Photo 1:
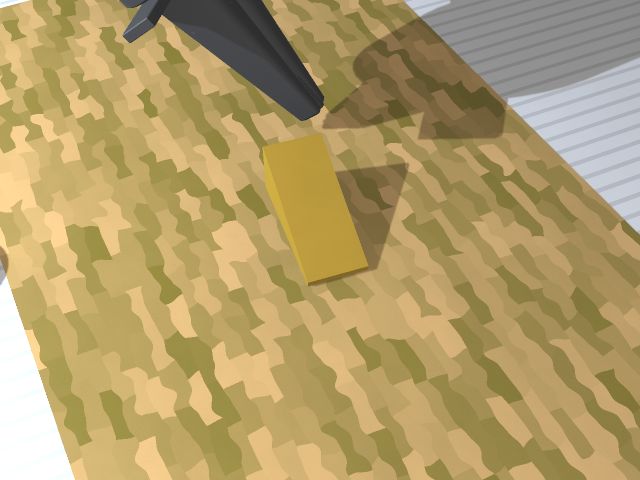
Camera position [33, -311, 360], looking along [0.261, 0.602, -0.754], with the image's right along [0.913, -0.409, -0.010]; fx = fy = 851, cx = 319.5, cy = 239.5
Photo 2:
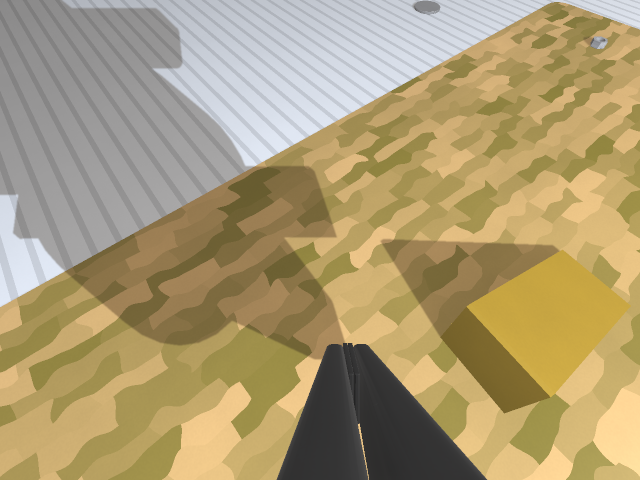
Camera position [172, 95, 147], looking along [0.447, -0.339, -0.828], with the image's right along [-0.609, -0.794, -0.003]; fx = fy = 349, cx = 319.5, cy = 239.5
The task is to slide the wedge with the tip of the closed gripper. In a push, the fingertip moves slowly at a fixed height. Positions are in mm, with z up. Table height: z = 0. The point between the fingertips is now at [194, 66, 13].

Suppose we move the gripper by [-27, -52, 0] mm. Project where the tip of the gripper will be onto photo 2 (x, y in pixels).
[494, 334]

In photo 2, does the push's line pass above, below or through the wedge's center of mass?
Through it

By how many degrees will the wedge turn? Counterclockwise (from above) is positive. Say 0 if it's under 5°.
0

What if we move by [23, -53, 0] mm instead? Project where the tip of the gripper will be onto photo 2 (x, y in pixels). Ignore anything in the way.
[404, 248]

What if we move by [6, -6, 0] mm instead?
[350, 341]

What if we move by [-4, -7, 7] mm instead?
[371, 353]

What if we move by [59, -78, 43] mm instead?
[405, 107]
